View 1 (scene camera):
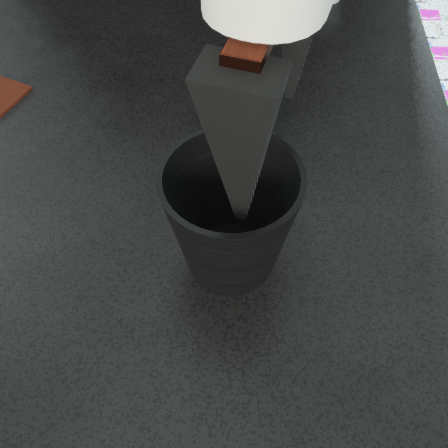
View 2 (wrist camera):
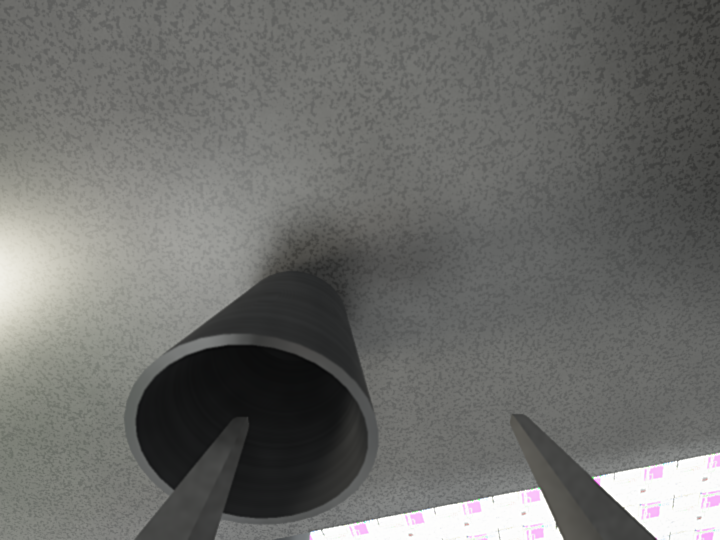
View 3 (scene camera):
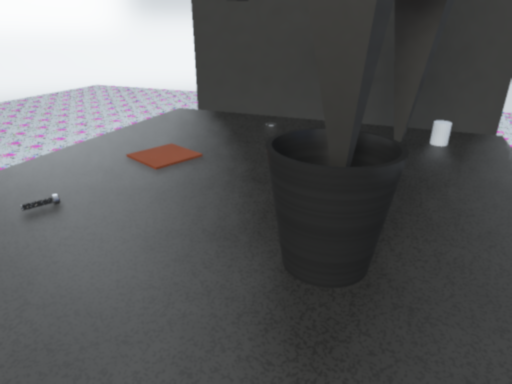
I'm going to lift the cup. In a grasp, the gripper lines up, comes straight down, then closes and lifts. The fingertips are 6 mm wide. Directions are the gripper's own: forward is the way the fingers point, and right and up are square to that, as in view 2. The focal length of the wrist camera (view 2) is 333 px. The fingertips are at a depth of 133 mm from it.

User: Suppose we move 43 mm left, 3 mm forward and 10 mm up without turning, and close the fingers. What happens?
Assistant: It's held firmly, and lifts cleanly.
